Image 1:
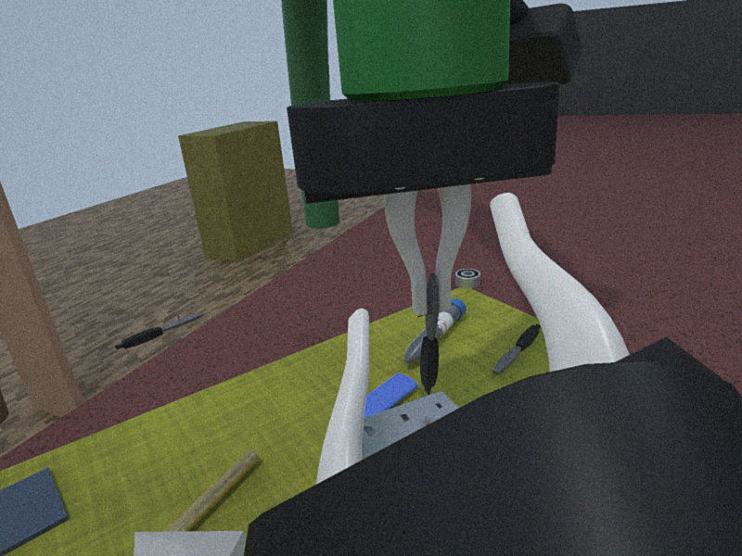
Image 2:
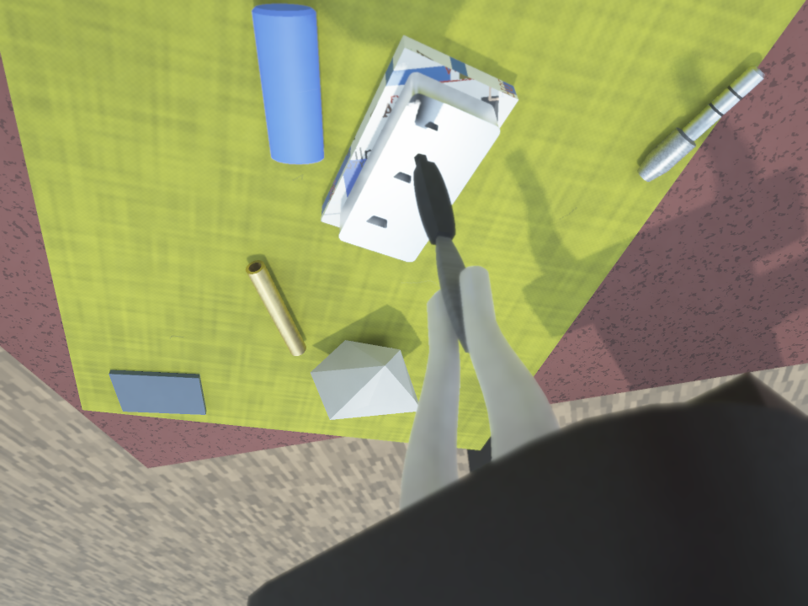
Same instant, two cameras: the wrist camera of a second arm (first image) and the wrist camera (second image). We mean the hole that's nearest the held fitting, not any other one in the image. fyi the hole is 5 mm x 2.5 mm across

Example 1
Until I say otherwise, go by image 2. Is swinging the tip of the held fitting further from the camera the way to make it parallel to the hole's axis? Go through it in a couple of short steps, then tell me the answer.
If it were straight, the held fitting would be seen about 34° from end-on
It's seen about 38° from end-on
Its tail end leans 38 - 34 = 4° further from the camera, so its tip points nearer to the camera
Final answer: yes
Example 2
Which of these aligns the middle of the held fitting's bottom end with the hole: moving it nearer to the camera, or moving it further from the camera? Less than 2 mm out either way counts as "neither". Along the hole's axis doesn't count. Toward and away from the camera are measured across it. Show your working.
Image 2: tip at [420, 156], hole at [432, 126]
Image 1: tip at [427, 391], hole at [438, 405]
Let g be the gap along the axis, d the offset away from image 2's camera, and s the offset to the right in image 2
s ≈ -4.9 mm
In image 2 it looks 8.4 mm out along the axis: 0.52 g + 0.85 d + 0.02 s = 8.4
In image 1 it looks 7.3 mm out along the axis: 0.78 g - 0.57 d - 0.27 s = 7.3
Solving: g = 10.3 mm, d = 3.7 mm
Final answer: nearer
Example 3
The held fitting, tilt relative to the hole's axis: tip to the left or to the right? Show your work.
Tip at [420, 156]
50 mm back along its center line: [451, 270]
If it were straight, that would be at [432, 264]
The difference has a component of 18.3 px to the right
At about 3.82 px/mm, that's 18.3 / 3.82 = 4.8 mm
Its tail end leans asin(4.8 / 50) = 6° that way, so its tip points to the left
Final answer: left
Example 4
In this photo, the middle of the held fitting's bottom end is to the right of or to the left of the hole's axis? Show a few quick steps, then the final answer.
Tip at [420, 156], hole at [432, 126]
Gap along the axis ≈ 10.4 mm
Pushed straight in, it lands at [418, 138]
Its miss has a component of 15.2 px to the left
Scale that way ≈ 3.07 px/mm
Offset = 15.2 / 3.07 = 5.0 mm
Final answer: left
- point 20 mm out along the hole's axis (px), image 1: [438, 376]
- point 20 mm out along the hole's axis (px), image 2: [437, 161]
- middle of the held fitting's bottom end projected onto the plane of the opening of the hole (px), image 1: [428, 406]
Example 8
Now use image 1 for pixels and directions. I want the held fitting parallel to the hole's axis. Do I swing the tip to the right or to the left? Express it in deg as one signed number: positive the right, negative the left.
3
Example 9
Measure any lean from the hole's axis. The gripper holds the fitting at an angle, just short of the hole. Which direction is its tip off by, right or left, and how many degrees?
Left, 3 degrees
